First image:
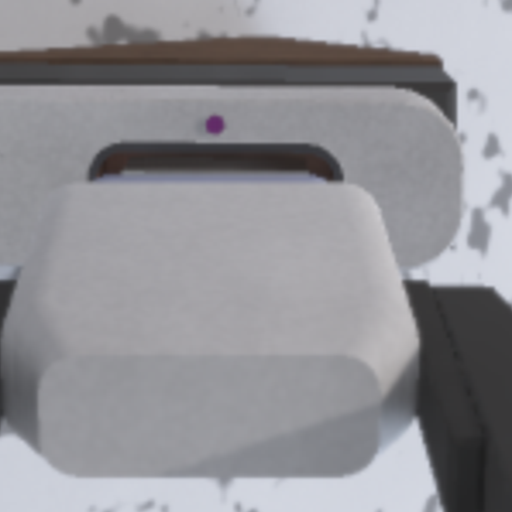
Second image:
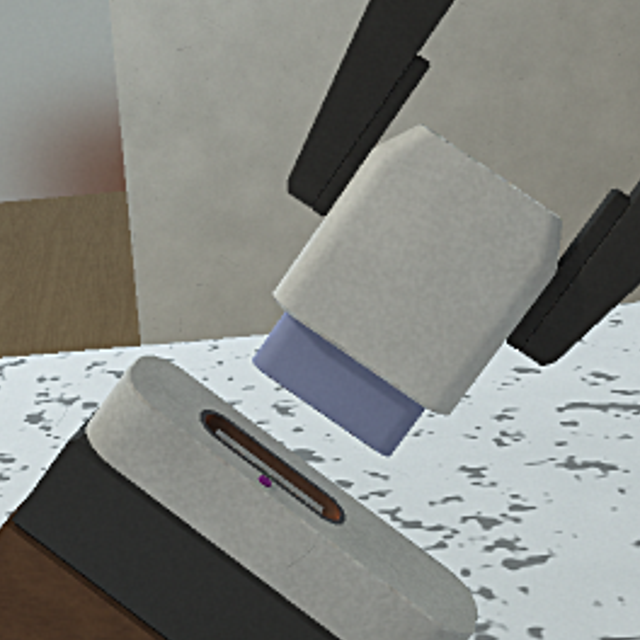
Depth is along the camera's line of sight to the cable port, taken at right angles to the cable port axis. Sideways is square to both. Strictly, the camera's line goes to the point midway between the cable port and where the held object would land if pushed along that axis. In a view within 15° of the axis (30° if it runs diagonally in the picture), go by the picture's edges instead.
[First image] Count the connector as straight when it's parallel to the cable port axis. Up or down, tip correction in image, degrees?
Down 9°
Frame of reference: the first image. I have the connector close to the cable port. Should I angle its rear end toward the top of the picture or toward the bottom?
Top
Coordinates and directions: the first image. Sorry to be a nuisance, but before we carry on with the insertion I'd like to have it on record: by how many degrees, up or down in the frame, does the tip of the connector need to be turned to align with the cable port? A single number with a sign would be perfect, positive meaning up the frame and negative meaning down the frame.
-9°
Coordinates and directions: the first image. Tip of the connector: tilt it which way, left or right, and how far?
2° to the right
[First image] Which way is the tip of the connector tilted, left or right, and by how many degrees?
Left, 2 degrees
